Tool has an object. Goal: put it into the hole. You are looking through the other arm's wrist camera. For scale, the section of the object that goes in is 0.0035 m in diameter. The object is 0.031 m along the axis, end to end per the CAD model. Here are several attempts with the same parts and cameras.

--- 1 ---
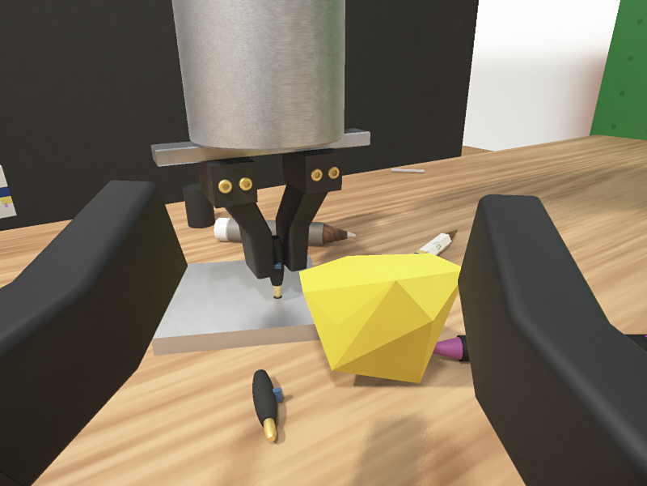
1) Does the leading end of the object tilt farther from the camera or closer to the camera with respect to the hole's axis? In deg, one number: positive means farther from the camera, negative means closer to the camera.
0.0

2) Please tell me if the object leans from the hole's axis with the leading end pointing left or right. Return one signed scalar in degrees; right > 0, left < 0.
0.0
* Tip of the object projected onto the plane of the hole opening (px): (277,296)

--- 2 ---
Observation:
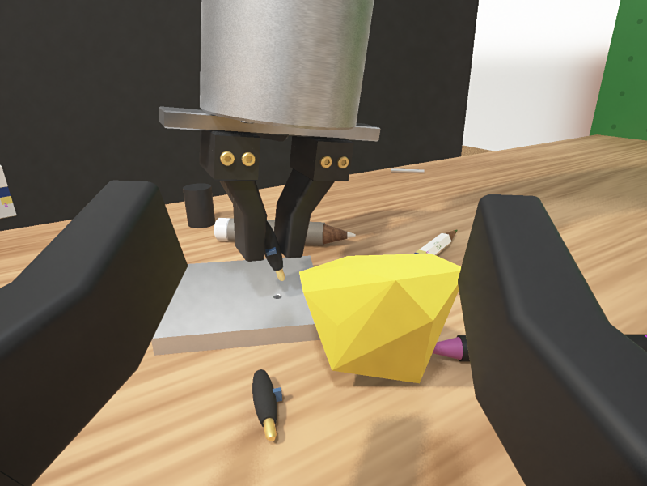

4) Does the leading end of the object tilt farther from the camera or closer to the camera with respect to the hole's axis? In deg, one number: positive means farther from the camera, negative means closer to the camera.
+4.4

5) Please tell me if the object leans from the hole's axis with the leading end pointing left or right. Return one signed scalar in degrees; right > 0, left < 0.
+14.0
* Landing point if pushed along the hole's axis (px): (283,295)

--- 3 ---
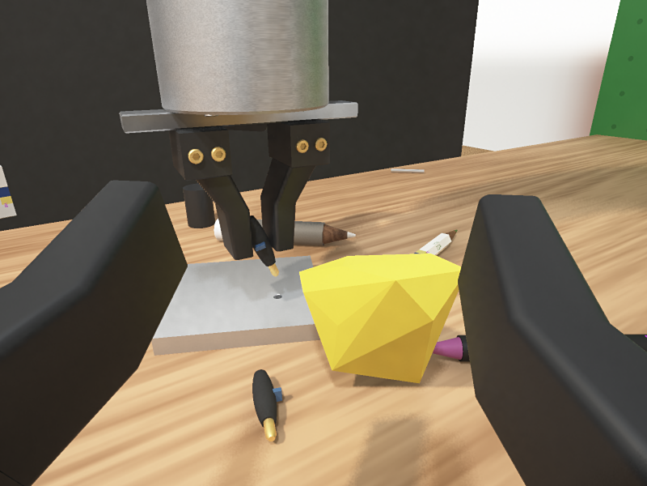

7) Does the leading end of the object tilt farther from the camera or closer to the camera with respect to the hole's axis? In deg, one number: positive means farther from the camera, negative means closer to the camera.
+3.8

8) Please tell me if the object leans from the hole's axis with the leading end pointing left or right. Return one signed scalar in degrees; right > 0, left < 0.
+19.9
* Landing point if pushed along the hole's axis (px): (278,301)

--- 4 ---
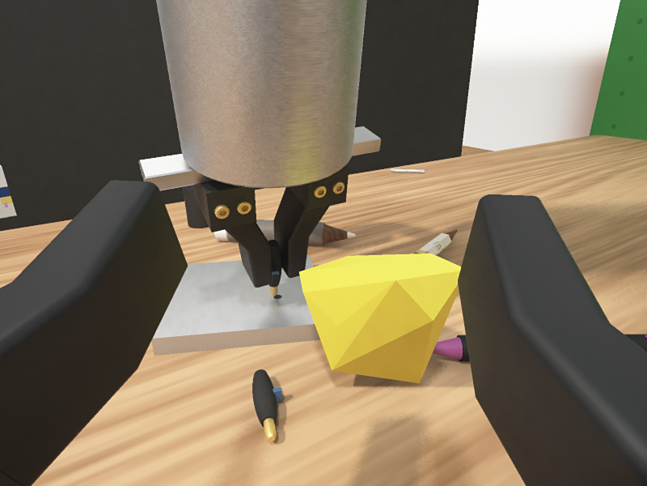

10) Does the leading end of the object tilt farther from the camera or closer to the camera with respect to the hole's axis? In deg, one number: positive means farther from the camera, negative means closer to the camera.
+14.4

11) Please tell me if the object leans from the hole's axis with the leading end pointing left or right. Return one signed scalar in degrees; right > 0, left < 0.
-1.2
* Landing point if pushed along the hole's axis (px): (274,297)
